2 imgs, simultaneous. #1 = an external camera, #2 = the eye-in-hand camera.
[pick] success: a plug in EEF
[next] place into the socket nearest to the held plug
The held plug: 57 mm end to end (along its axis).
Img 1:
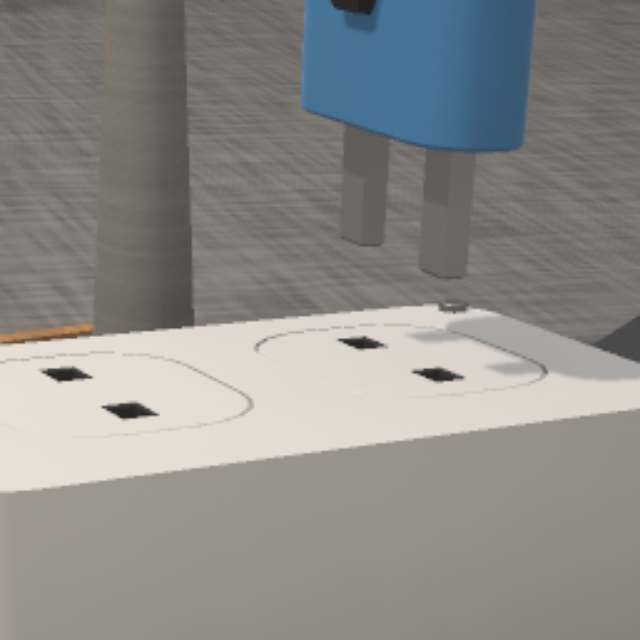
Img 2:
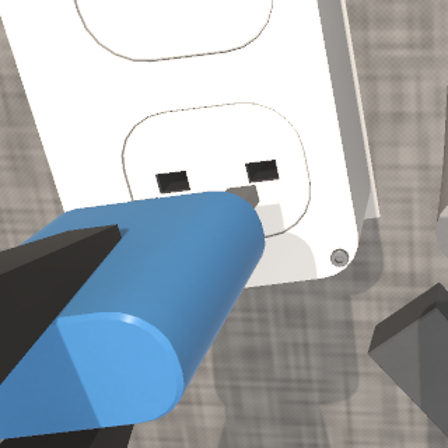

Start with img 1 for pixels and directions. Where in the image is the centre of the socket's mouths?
(399, 358)

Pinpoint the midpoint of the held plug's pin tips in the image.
(400, 258)

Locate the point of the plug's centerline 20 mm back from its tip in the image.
(409, 113)

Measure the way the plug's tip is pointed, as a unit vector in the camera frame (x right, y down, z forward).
[-0.08, 0.90, 0.43]

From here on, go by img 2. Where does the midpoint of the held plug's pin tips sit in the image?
(195, 200)

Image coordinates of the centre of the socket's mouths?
(217, 176)

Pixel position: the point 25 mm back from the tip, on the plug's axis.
(141, 258)

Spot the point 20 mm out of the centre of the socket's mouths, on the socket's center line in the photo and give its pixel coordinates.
(186, 210)

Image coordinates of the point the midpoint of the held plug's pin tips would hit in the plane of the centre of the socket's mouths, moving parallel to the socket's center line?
(217, 176)

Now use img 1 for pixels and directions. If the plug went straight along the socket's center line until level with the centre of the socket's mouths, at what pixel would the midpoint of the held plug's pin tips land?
(398, 358)

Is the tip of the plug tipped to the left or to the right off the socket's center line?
left

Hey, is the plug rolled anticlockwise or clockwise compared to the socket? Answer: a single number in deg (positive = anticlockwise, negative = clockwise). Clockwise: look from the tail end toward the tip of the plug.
1

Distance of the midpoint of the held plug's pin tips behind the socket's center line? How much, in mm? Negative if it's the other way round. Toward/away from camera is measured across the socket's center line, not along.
0.0
